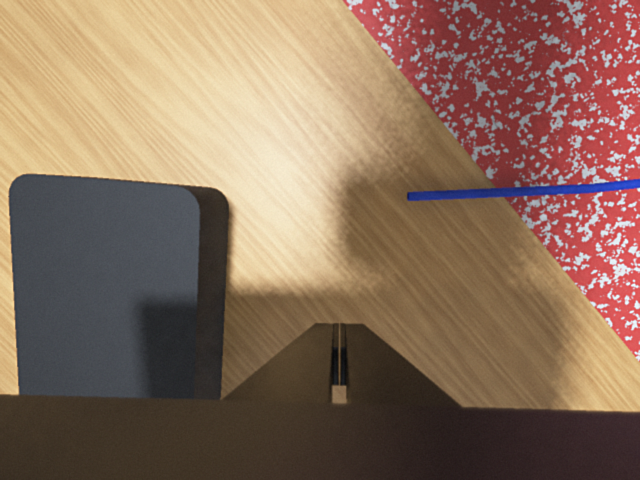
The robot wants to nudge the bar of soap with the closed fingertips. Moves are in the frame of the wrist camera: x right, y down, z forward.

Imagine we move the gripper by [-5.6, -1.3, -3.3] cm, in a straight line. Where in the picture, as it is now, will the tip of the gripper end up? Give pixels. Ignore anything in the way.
[107, 323]

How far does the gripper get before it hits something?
All the way

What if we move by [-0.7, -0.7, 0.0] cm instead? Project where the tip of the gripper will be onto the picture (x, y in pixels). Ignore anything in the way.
[318, 319]

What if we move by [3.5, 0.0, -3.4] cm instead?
[501, 383]

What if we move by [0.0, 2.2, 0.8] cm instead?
[337, 395]
